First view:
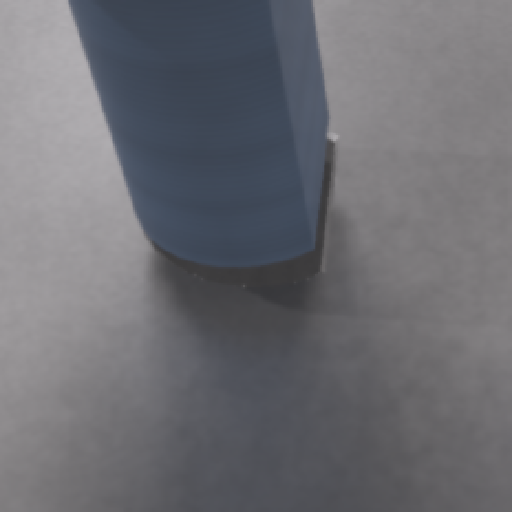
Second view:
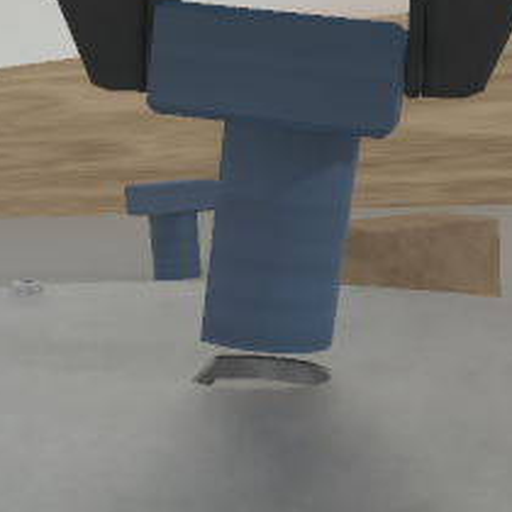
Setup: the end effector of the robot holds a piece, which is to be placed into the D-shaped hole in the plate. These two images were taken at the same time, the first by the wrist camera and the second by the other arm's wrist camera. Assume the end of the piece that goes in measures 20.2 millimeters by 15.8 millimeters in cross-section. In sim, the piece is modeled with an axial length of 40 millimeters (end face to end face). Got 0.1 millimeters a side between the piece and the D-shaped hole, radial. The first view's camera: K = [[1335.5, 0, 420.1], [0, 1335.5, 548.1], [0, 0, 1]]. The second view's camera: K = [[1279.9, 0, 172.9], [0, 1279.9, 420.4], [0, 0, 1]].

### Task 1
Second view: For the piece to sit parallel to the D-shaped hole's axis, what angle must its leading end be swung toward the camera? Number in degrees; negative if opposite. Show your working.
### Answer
If it were straight, the piece would be seen about 80° from end-on
It's seen about 78° from end-on
Its tail end leans 80 - 78 = 2° toward the camera, so its leading end points away from the camera
So: 2

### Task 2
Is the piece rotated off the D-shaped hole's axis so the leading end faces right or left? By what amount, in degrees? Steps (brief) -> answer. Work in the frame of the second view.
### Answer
Leading end at (254, 334)
30 mm back along its center line: (283, 97)
If it were straight, that would be at (263, 96)
The difference has a component of 20.2 px right
At about 8.09 px/mm, that's 20.2 / 8.09 = 2.5 mm
Its tail end leans asin(2.5 / 30) = 5° that way, so its leading end points left
So: 5° left

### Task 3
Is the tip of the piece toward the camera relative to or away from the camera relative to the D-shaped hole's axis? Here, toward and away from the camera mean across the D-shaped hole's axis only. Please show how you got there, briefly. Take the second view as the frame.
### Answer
The second view: leading end at (254, 334), D-shaped hole at (251, 371)
The first view: leading end at (253, 182), D-shaped hole at (260, 198)
Let g be the gap along the axis, d the offset away from the second view's camera, and s the offset to the right in the second view
s ≈ 0.3 mm
In the second view it looks 4.8 mm out along the axis: 0.98 g + 0.21 d = 4.8
In the first view it looks 1.3 mm out along the axis: 0.75 g - 0.66 d + 0.03 s = 1.3
Solving: g = 4.3 mm, d = 2.9 mm
So: away
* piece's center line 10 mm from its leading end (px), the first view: (231, 78)
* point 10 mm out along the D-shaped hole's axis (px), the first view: (249, 102)
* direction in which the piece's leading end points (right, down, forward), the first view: [0.07, 0.57, 0.82]
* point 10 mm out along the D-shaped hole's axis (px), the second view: (254, 293)
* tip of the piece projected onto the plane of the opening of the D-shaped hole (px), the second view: (253, 366)
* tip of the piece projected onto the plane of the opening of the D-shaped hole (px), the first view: (258, 221)

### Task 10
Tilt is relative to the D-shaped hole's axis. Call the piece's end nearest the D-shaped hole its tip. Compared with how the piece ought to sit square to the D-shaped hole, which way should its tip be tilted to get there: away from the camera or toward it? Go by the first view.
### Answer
Away from the camera

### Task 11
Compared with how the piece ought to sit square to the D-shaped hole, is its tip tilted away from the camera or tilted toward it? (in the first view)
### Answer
Toward it

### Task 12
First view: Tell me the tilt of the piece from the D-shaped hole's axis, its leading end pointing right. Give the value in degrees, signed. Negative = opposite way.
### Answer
5

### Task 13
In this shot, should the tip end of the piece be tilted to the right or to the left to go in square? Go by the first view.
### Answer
It should be tilted to the left.
